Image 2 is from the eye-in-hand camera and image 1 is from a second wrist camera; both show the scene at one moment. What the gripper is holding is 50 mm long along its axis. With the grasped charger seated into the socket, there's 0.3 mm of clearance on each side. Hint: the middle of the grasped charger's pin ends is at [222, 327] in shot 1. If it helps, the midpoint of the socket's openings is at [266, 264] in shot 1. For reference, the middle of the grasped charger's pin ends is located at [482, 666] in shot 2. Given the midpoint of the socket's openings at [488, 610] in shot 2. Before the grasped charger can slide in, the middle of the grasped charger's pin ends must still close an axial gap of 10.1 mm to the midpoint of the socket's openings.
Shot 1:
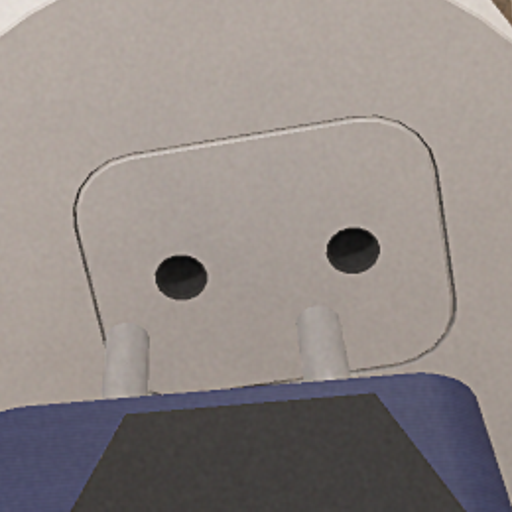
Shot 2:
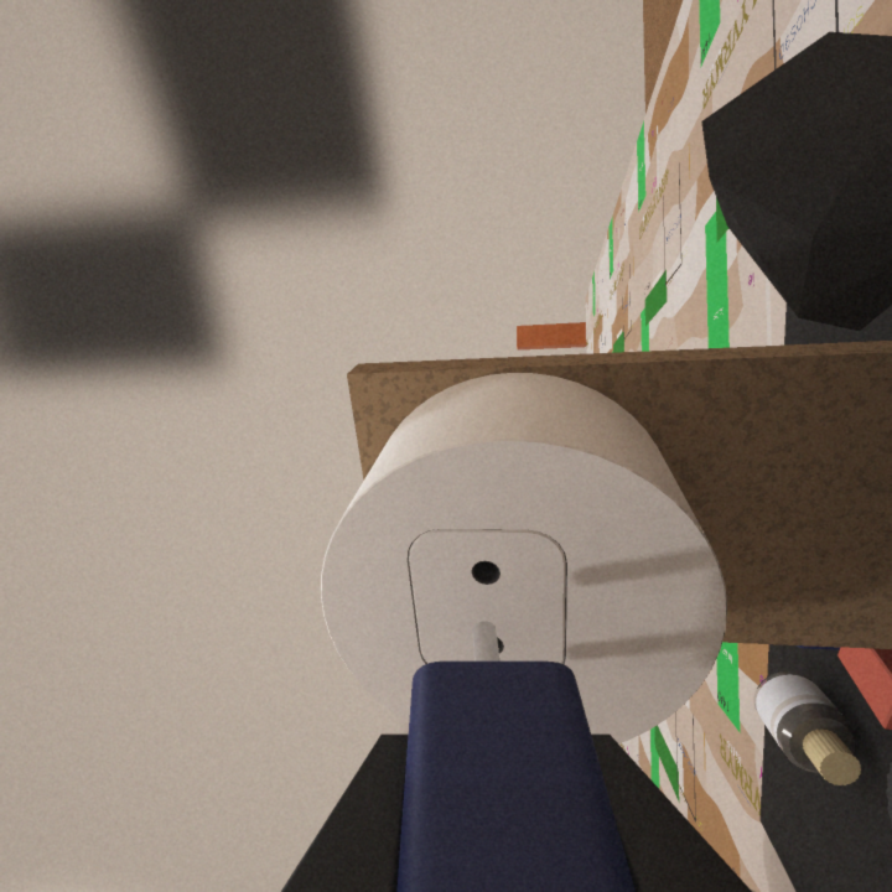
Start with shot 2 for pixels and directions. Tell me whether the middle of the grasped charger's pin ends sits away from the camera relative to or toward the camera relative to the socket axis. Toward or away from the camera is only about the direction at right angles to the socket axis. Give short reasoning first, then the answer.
Shot 2: tip at [482, 666], socket at [488, 610]
Shot 1: tip at [222, 327], socket at [266, 264]
Let g be the gap along the axis, d the offset away from shot 2's camera, and s the offset to the right in shot 2
s ≈ 0.0 mm
In shot 2 it looks 10.4 mm out along the axis: 0.66 g + 0.75 d = 10.4
In shot 1 it looks -5.0 mm across the axis (right is positive): -1.0 d - 0.04 s = -5.0
Solving: g = 10.1 mm, d = 5.0 mm
Final answer: away
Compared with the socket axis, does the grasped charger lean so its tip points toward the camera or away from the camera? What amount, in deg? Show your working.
If it were straight, the grasped charger would be seen about 47° from end-on
It's seen about 47° from end-on
Its rear end leans 47 - 47 = 0°
Final answer: 0 degrees
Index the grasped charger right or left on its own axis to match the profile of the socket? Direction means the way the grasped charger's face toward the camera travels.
left
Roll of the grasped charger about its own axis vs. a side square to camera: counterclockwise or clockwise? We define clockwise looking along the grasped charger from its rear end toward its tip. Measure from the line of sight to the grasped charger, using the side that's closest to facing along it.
clockwise
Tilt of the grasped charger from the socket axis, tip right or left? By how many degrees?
8 degrees left
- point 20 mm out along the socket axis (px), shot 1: [280, 396]
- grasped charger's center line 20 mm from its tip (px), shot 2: [490, 765]
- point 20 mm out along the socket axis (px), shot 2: [480, 690]
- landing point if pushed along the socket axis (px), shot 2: [486, 629]
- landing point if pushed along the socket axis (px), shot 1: [220, 266]
